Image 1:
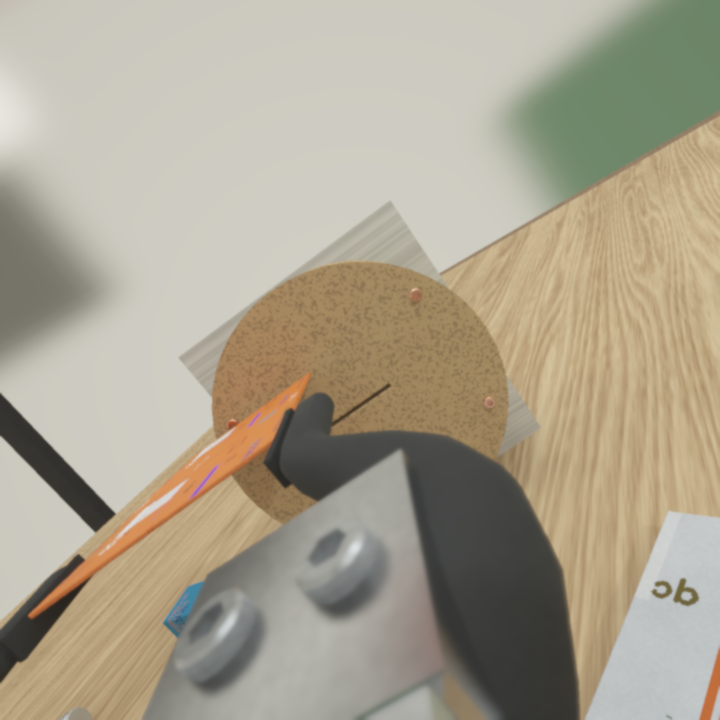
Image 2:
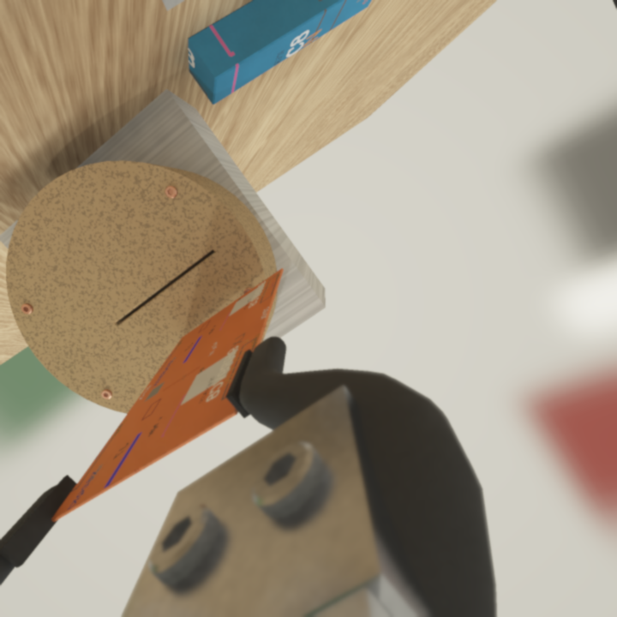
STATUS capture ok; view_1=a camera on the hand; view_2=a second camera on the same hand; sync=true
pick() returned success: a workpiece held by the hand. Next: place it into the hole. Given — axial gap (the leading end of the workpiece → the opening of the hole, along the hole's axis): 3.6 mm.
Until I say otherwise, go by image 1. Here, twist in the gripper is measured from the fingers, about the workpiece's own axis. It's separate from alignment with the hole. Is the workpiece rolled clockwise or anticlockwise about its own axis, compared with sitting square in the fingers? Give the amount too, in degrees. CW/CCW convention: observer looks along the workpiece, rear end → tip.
1 degree anticlockwise
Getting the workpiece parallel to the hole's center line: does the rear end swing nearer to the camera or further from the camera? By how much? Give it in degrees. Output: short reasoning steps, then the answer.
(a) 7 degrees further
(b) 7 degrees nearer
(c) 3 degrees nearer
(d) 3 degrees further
Tip at (250, 416)
50 mm back along its center line: (211, 461)
If it were straight, that would be at (210, 485)
The difference has a component of 23.0 px nearer to the camera
At about 3.59 px/mm, that's 23.0 / 3.59 = 6.4 mm
Its rear end leans asin(6.4 / 50) = 7° that way, so its tip points further from the camera
Final answer: a
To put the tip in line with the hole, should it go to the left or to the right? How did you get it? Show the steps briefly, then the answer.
Tip at (250, 416), hole at (330, 426)
Gap along the axis ≈ 3.6 mm
Pushed straight in, it lands at (252, 413)
Its miss has a component of 78.2 px to the left
Scale that way ≈ 2.69 px/mm
Offset = 78.2 / 2.69 = 29.1 mm
Final answer: right
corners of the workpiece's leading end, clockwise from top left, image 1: (193, 456), (306, 374), (308, 376), (194, 458)
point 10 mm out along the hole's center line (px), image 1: (329, 437)
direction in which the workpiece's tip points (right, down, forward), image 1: [-0.04, -0.09, 1.00]
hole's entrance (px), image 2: (163, 288)
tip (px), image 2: (230, 304)
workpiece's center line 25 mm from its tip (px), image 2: (214, 333)
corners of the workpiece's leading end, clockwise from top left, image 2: (184, 335), (279, 269), (280, 271), (186, 336)
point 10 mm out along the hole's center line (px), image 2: (153, 294)
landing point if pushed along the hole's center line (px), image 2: (232, 302)
